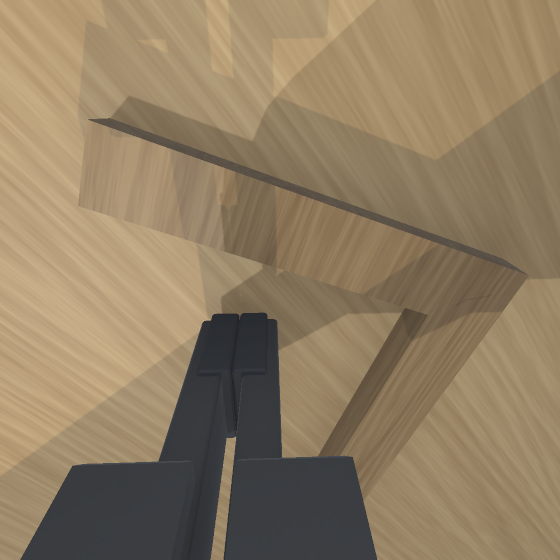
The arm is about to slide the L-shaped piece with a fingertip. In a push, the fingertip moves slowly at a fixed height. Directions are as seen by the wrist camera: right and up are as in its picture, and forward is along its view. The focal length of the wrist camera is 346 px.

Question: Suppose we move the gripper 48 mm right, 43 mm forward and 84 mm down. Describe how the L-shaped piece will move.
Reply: It slides, and turns counterclockwise by about 20° (seen from above).
